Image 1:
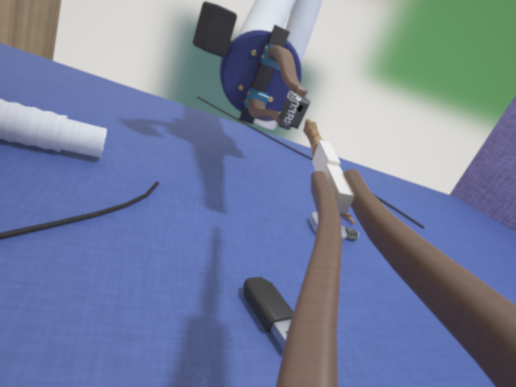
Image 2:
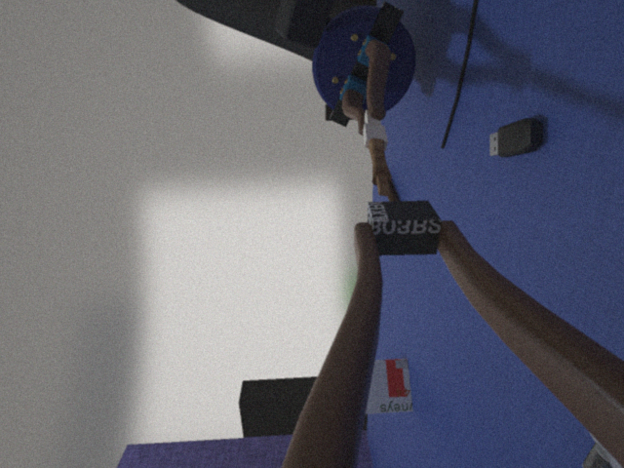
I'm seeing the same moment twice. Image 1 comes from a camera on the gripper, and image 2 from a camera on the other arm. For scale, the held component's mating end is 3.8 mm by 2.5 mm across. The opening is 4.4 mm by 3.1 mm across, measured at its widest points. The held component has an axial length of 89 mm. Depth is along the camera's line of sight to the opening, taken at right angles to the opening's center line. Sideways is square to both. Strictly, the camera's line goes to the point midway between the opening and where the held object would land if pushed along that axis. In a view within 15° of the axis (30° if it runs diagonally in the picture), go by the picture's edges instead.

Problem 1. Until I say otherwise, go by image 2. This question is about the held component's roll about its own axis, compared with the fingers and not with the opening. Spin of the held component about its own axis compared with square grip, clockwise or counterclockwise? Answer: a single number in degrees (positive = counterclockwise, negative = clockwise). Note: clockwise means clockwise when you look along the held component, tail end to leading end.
-16.7

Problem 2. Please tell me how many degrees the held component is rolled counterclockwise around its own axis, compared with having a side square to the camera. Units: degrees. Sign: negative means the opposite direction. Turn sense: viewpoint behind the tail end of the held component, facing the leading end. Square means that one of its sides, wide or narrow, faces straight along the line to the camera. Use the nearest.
20.9

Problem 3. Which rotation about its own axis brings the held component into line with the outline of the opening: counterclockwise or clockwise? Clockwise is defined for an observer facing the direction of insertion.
clockwise

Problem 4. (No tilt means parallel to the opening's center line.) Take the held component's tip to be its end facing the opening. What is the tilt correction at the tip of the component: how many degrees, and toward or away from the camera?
6.4° toward the camera

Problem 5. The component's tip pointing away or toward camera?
away

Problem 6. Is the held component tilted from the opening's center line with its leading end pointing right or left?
left

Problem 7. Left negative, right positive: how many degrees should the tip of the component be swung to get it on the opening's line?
6.2°
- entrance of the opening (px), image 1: (299, 108)
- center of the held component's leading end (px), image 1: (307, 121)
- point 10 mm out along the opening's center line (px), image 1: (304, 112)
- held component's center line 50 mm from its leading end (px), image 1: (322, 155)
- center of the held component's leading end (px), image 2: (384, 193)
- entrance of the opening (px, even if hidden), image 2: (385, 215)
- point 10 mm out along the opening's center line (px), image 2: (381, 203)
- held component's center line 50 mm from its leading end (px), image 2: (375, 141)
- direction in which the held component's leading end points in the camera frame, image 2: [-0.07, 0.58, -0.81]
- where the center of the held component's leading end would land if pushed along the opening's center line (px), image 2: (393, 215)
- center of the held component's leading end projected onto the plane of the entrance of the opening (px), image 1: (298, 112)

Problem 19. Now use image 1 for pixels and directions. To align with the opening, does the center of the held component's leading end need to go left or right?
right

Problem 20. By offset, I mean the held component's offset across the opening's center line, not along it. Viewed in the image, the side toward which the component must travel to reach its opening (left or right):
Right

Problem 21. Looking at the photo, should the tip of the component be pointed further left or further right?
It should be pointed further left.

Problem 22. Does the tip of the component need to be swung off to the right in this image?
No.
